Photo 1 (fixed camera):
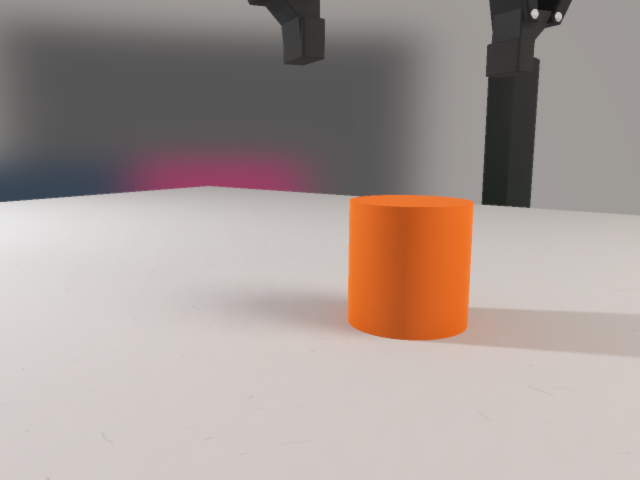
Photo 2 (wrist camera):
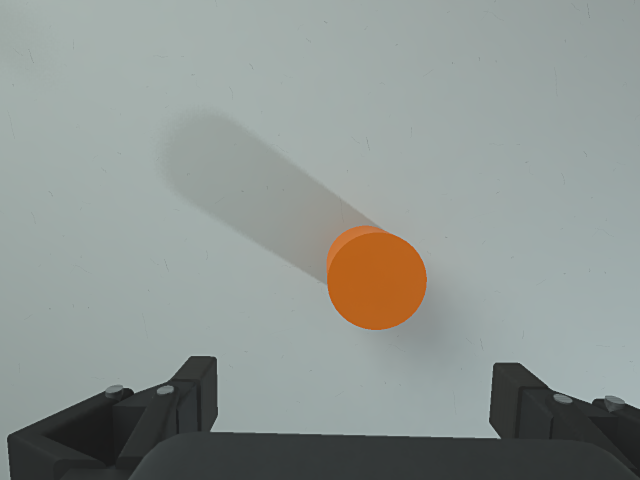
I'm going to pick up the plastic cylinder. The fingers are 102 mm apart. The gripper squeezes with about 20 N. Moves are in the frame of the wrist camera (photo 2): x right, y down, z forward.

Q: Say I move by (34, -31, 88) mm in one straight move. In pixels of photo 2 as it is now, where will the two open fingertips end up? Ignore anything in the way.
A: (313, 278) and (476, 281)

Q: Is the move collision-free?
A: Yes

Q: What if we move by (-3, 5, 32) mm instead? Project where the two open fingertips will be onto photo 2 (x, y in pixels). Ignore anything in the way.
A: (232, 368) and (450, 373)

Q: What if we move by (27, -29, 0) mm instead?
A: (290, 309) and (564, 314)

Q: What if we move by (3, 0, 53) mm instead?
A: (253, 344) and (446, 348)

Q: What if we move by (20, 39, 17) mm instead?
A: (277, 460) and (518, 466)
